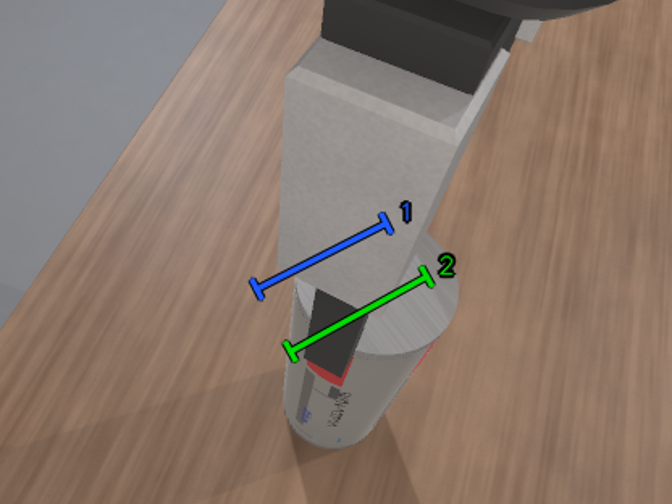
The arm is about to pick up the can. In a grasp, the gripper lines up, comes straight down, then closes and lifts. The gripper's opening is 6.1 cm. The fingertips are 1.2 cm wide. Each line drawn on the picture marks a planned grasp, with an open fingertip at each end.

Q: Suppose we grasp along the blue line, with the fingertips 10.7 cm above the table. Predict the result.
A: A finger catches its edge, and pushes it aside.
